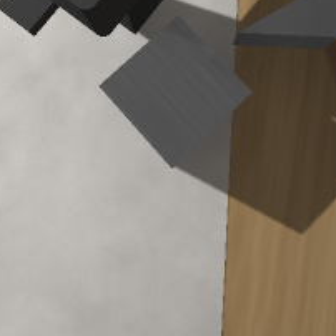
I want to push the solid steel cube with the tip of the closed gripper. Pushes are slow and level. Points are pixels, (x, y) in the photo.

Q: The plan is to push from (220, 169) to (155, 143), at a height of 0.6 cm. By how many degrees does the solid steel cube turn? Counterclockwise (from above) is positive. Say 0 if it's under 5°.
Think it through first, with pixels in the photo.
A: In the photo, it goes mostly left.
The center of mass is at (175, 95). Projected to the push's height, it's at (176, 99).
The push's line passes below the center of mass.
Pushing left, below the center of mass, turns it clockwise.
Answer: -31
